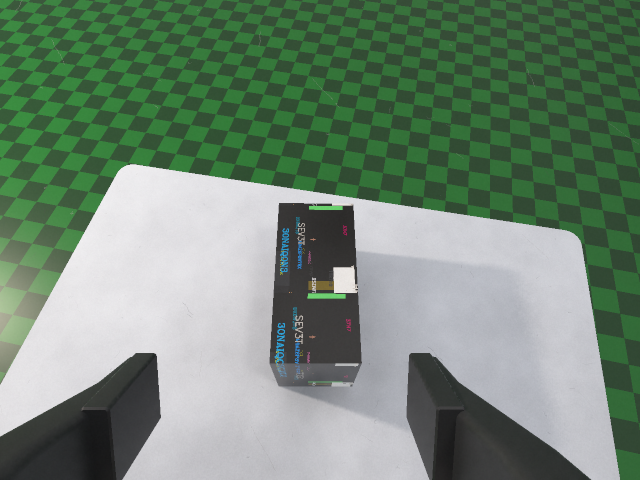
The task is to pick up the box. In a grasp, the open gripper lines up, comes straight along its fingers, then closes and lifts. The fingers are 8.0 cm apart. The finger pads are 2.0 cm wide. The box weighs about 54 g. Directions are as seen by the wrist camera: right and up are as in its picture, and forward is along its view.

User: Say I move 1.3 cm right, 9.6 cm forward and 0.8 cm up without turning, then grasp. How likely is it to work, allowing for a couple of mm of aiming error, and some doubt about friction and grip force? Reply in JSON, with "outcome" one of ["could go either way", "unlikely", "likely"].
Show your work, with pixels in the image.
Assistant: Open fingertips: [250, 309] and [393, 309]
Their height above the table: 3.2 cm
Way in: clear.
The fingers overlap it by 4.0 cm from their tips.
Width at the pads: 4.2 cm
Once gripped, the pads press on it head-on.
Weight: about 54 g
Center of mass: [315, 295]
The pads can hold that.
Answer: {"outcome": "likely"}

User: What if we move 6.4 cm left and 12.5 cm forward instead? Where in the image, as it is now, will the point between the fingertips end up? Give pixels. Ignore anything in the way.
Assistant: [200, 314]

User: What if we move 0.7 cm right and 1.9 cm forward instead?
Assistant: [306, 367]

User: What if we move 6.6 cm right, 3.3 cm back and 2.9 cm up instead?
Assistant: [542, 316]

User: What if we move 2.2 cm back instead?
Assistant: [276, 414]

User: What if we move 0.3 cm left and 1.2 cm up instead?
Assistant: [275, 348]

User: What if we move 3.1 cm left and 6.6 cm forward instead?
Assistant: [231, 337]

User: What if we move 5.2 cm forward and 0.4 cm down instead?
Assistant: [294, 353]

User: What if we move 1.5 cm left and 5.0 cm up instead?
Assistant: [238, 232]
